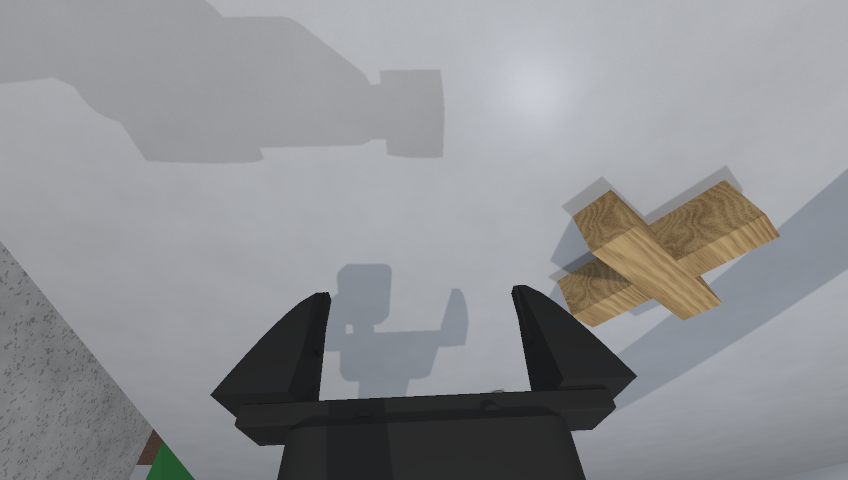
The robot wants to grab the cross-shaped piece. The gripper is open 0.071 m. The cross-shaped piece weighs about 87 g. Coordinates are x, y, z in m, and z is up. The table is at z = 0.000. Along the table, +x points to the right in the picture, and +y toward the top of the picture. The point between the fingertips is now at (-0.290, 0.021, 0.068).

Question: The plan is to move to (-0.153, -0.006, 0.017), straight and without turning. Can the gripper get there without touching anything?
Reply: No.

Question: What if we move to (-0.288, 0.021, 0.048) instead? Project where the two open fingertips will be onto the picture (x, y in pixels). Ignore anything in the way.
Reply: (341, 257) and (505, 251)

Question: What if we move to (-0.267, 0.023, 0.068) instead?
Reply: (390, 290) and (571, 284)
